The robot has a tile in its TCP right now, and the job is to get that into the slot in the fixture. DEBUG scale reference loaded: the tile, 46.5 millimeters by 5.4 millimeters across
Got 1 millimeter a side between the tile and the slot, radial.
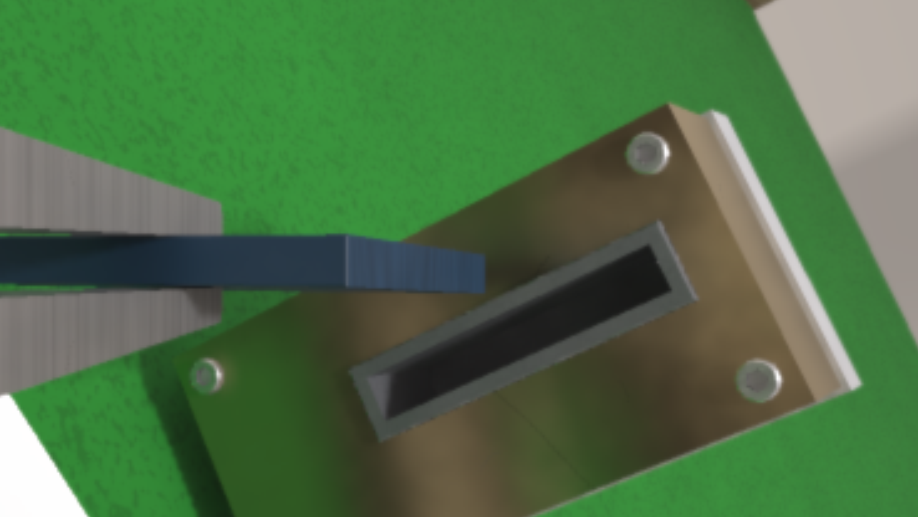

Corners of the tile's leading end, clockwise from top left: (184, 255), (485, 255), (485, 293), (184, 290)
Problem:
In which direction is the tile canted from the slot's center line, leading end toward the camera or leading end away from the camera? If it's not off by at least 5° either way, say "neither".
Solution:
Away
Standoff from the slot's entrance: 17.1 mm
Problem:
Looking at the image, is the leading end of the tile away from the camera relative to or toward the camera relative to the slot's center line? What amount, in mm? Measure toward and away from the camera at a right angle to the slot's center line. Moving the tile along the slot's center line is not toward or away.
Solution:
21.2 mm away
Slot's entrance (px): (511, 336)
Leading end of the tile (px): (328, 273)
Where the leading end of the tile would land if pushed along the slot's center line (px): (375, 272)
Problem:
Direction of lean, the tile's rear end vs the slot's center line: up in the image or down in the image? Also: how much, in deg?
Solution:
1° up
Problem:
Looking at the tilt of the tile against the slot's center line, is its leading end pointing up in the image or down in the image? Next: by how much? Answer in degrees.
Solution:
1° down
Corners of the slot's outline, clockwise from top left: (366, 377), (649, 243), (672, 290), (385, 421)
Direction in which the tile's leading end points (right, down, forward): [0.39, 0.03, 0.92]
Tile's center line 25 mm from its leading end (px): (266, 269)
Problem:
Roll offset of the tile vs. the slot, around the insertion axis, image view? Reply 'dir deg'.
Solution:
cw 25
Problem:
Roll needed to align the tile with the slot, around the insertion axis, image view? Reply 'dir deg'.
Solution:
ccw 25
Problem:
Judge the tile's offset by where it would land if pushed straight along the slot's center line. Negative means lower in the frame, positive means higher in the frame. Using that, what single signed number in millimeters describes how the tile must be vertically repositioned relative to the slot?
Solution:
-11.1 mm
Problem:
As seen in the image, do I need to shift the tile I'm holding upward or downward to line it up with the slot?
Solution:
downward
